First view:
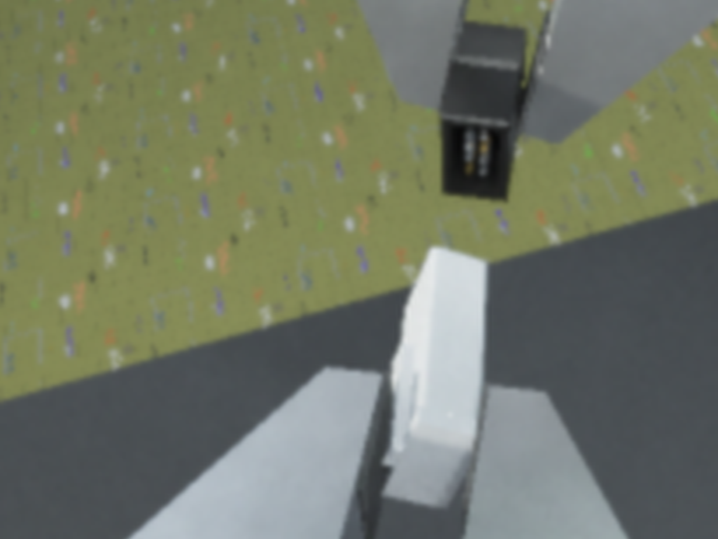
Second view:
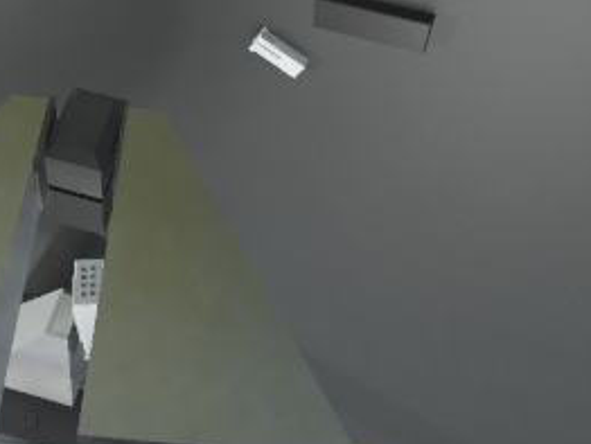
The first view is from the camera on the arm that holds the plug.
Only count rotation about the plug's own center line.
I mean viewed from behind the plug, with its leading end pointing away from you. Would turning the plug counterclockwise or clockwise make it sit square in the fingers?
Counterclockwise
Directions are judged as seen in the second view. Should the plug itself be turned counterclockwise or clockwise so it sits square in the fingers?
Clockwise
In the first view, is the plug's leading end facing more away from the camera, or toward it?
Away
